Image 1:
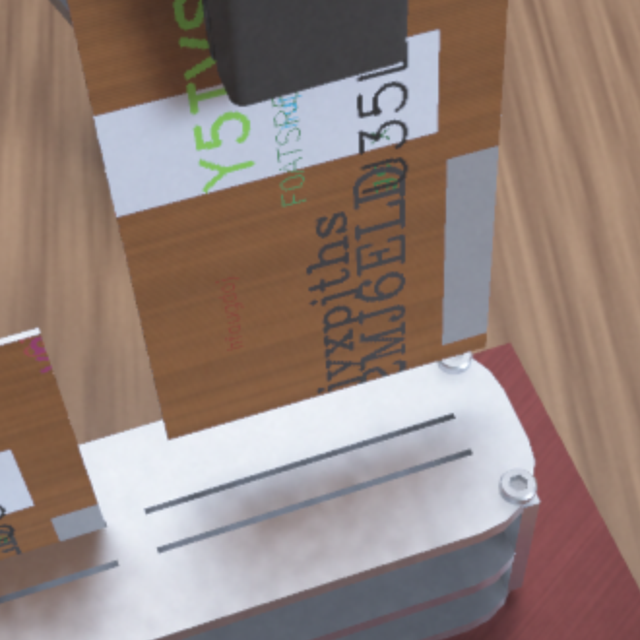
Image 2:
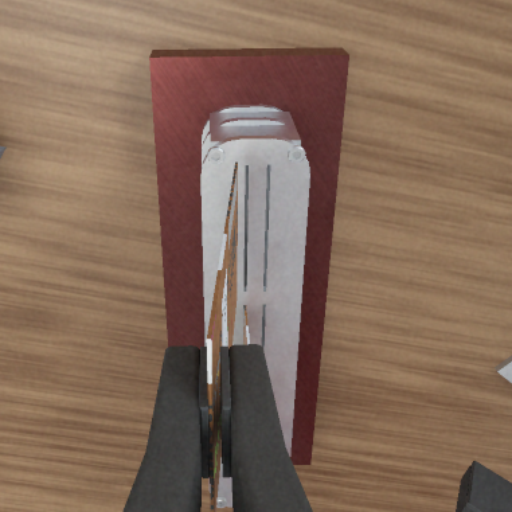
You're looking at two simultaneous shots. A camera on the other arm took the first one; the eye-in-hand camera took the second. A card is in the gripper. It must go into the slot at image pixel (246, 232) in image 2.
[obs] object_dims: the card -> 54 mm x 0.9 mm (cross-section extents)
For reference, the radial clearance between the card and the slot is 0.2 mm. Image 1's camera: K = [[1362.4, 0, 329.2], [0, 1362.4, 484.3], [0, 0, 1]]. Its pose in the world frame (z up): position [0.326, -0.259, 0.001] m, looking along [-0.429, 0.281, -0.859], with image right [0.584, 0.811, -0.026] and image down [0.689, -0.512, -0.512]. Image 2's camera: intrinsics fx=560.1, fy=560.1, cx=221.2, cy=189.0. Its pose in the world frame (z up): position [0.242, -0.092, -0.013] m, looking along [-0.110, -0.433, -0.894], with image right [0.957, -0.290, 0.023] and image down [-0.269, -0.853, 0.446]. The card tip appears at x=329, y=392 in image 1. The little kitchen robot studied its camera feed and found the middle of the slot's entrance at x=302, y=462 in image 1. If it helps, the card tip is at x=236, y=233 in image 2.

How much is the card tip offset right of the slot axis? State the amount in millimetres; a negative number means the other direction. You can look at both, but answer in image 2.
-3.5
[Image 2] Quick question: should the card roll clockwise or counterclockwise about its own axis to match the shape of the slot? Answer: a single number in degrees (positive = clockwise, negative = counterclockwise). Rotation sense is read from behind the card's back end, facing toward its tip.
0
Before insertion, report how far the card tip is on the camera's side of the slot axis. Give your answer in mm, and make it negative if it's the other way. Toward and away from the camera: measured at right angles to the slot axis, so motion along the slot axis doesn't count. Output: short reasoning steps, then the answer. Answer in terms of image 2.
Image 2: tip at x=236, y=233, slot at x=246, y=232
Image 1: tip at x=329, y=392, slot at x=302, y=462
Let g be the gap along the axis, d the offset away from image 2's camera, and s the offset to the right in image 2
s ≈ -3.5 mm
In image 2 it looks 0.1 mm out along the axis: 0.52 g + 0.86 d + 0.01 s = 0.1
In image 1 it looks 11.0 mm out along the axis: 0.53 g - 0.3 d - 0.8 s = 11.0
Solving: g = 11.6 mm, d = -6.9 mm
=> 6.9
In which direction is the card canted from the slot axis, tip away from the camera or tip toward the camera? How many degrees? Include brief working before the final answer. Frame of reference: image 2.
Tip at x=236, y=233
50 mm back along its center line: x=224, y=328
If it were straight, that would be at x=245, y=330
The difference has a component of 3.6 px toward the camera
At about 2.94 px/mm, that's 3.6 / 2.94 = 1.2 mm
Its back end leans asin(1.2 / 50) = 1° that way, so its tip points away from the camera
=> Away, 1 degree
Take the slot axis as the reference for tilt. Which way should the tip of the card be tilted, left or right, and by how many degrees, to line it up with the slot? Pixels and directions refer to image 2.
Left, 6 degrees
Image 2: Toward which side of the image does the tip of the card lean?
Right
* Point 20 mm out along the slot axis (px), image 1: x=296, y=394
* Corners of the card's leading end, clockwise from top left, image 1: x=175, y=435, x=475, y=346, x=478, y=350, x=176, y=439
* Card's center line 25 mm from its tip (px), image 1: x=321, y=280
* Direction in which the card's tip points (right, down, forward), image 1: [0.05, 0.60, 0.80]
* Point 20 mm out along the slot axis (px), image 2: x=249, y=262
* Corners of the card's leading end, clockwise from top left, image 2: x=235, y=165, x=238, y=165, x=237, y=294, x=234, y=294
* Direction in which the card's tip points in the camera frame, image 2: [0.08, -0.43, 0.90]
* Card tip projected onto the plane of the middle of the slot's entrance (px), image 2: x=234, y=217
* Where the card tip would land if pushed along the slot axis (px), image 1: x=331, y=431
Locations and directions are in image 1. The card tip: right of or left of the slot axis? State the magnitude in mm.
Right, 5.1 mm
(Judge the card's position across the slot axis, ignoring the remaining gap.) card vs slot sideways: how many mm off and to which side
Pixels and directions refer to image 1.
5.1 mm, right
